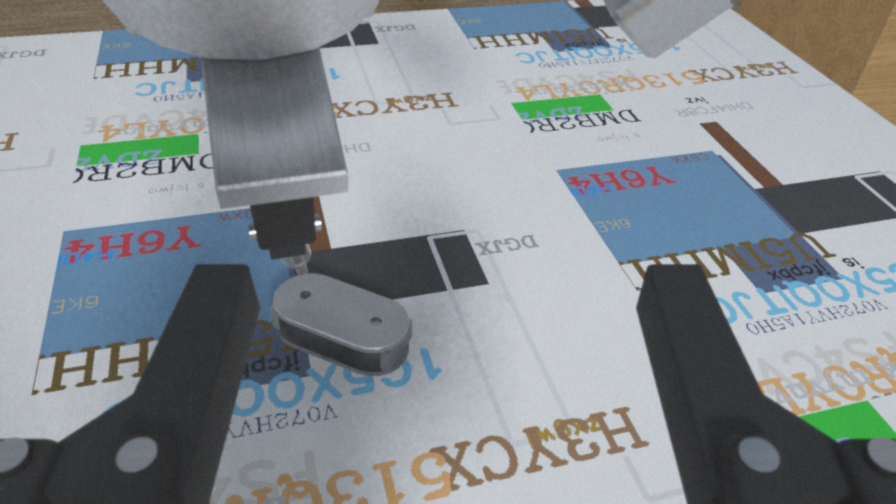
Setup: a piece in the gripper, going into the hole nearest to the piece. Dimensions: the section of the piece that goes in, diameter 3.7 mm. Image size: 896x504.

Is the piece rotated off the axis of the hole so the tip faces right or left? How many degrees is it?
Right, 8°
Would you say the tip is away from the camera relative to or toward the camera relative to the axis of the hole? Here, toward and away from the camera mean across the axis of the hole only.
Away
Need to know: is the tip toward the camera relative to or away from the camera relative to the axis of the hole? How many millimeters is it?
Away, 1.8 mm
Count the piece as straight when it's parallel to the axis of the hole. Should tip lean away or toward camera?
toward
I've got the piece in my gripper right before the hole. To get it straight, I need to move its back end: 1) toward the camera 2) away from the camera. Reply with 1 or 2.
2
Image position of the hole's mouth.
[305, 294]
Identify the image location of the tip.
[303, 274]
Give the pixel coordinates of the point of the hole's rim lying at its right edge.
[311, 294]
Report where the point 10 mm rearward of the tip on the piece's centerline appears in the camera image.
[297, 259]
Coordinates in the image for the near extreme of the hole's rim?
[305, 298]
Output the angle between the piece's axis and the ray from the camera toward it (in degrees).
34°
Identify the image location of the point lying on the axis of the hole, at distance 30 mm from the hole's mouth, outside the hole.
[297, 229]
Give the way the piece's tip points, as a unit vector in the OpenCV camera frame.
[0.04, 0.55, 0.84]
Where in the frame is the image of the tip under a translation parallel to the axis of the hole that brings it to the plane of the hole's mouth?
[305, 291]
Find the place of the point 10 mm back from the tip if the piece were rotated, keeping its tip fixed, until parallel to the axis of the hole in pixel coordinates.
[301, 253]
